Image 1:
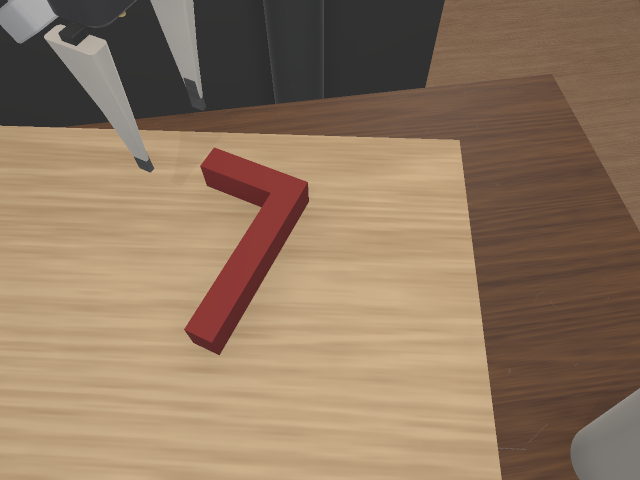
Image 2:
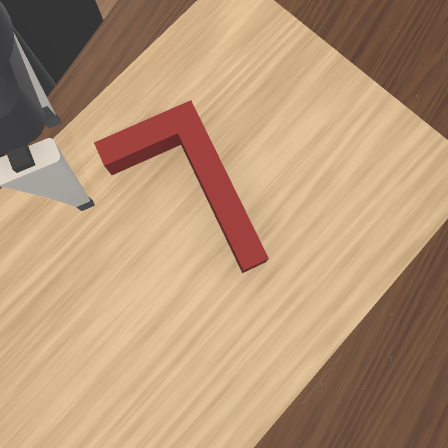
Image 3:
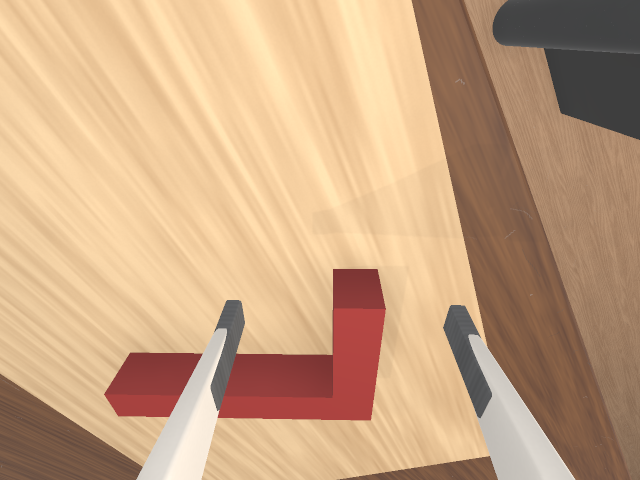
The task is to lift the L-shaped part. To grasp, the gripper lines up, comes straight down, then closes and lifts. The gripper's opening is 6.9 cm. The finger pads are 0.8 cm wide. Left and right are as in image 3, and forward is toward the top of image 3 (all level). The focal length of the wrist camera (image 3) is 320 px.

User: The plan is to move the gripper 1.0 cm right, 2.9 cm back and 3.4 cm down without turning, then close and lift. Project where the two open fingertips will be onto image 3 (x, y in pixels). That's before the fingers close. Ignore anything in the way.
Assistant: (288, 302) and (432, 306)

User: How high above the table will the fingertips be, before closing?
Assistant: 1.8 cm

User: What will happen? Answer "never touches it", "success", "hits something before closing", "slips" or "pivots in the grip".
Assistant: success
